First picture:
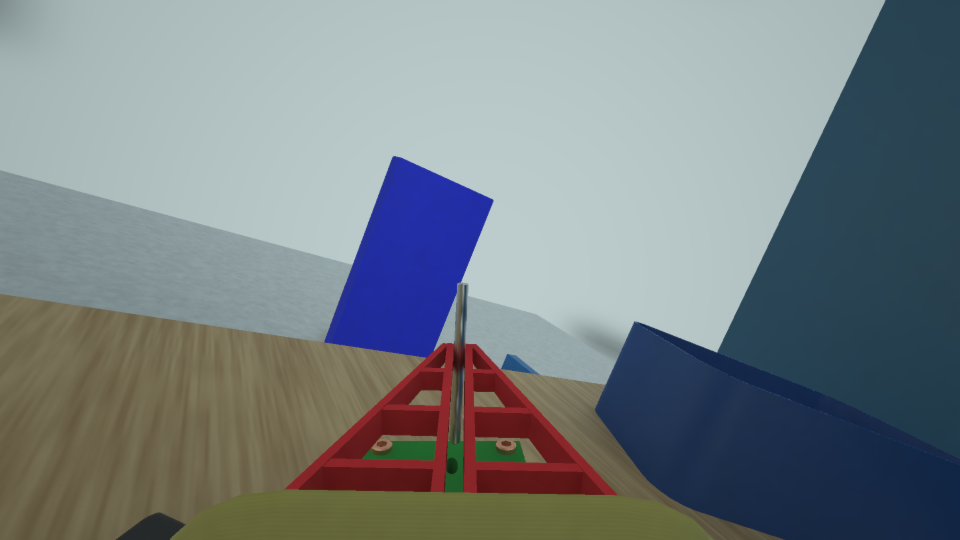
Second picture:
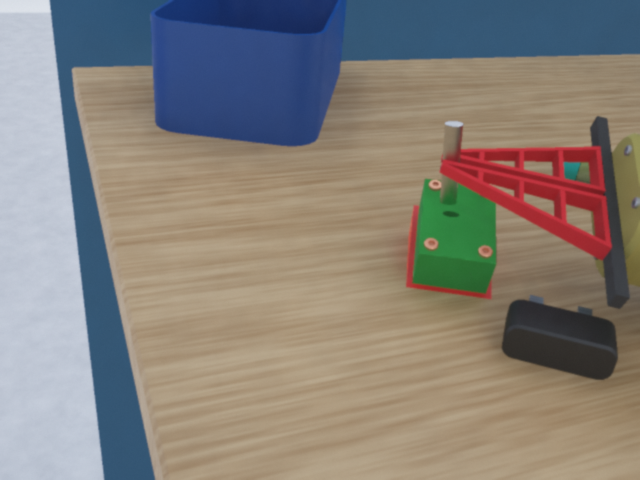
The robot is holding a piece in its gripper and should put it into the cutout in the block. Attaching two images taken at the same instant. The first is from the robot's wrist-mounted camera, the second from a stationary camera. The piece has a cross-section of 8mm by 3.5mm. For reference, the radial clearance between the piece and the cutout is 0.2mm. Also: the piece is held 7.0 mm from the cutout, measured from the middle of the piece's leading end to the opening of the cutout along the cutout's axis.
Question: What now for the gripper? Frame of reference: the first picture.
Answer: Tilt the piece's rear end 7° to the near side, pivoting on its tip. Roll it 2° counterclockwise, as seen from its rear end. Shift the piece 1 mm left and 3 mm to the near side. Then push it straight in.
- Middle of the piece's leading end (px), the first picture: (454, 439)
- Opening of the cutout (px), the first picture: (451, 465)
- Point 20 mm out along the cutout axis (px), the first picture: (453, 403)
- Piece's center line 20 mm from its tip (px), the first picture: (458, 375)
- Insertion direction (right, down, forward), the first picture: [-0.04, 0.99, 0.14]
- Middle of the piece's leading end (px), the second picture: (448, 202)
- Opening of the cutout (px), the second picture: (450, 214)
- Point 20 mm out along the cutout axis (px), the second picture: (458, 185)
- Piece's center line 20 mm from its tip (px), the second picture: (450, 172)
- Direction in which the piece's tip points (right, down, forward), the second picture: [0.08, 0.68, 0.73]
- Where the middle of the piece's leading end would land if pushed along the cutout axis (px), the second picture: (445, 212)
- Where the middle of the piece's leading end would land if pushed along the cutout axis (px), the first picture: (454, 460)
